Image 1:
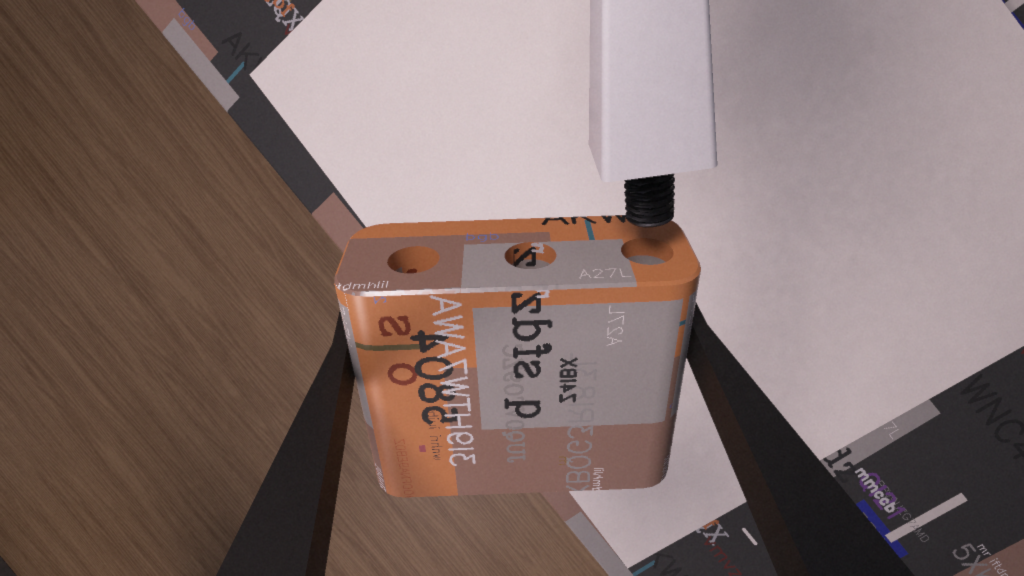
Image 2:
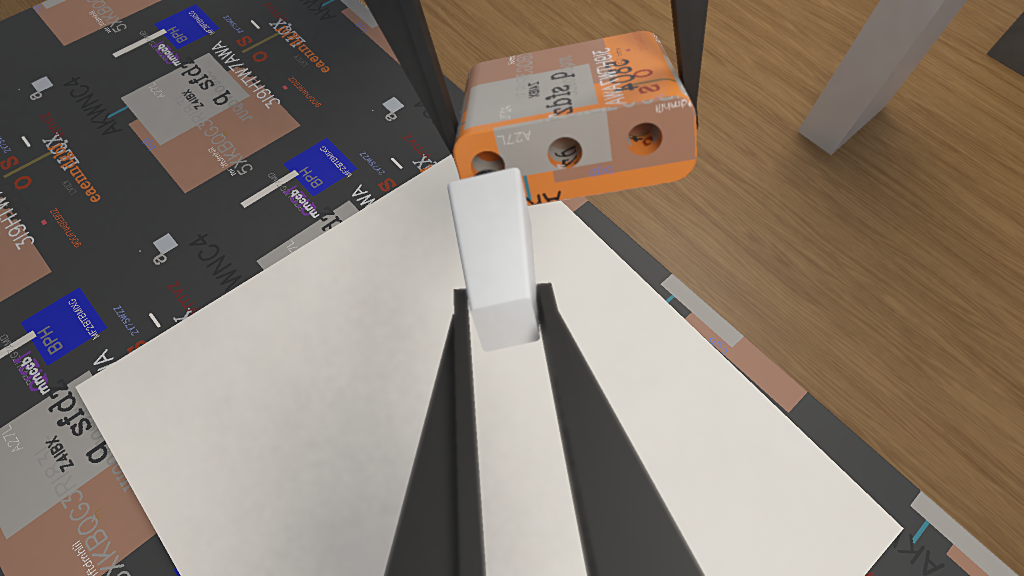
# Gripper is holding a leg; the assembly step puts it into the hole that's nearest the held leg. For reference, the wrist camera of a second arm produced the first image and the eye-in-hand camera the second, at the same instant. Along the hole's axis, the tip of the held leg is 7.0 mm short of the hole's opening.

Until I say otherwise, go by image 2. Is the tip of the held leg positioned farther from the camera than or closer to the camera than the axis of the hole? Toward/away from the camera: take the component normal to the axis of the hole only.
farther
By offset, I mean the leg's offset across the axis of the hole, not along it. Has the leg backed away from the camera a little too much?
Yes
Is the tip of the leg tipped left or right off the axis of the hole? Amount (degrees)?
left, 6.2 degrees
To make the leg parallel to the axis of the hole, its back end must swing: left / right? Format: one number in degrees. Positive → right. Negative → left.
-6.2
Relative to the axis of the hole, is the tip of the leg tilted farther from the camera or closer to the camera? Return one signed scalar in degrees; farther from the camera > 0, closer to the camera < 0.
0.7
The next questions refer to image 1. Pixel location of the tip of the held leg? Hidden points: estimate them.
(649, 216)
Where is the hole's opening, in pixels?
(647, 251)
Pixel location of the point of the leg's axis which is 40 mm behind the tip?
(645, 6)
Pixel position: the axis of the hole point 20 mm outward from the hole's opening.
(656, 160)
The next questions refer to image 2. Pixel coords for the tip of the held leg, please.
(487, 182)
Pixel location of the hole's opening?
(488, 166)
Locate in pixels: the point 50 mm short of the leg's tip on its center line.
(500, 284)
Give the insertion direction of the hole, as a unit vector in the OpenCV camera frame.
[0.01, -0.63, 0.78]
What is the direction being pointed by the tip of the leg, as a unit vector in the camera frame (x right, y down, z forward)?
[-0.10, -0.62, 0.78]
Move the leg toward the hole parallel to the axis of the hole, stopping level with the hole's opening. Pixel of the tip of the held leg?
(488, 171)
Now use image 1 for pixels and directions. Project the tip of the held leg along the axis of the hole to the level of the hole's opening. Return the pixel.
(646, 246)
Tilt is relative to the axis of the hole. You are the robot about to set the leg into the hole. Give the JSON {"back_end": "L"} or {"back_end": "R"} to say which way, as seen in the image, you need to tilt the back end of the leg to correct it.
{"back_end": "R"}
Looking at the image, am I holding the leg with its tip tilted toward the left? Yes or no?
No
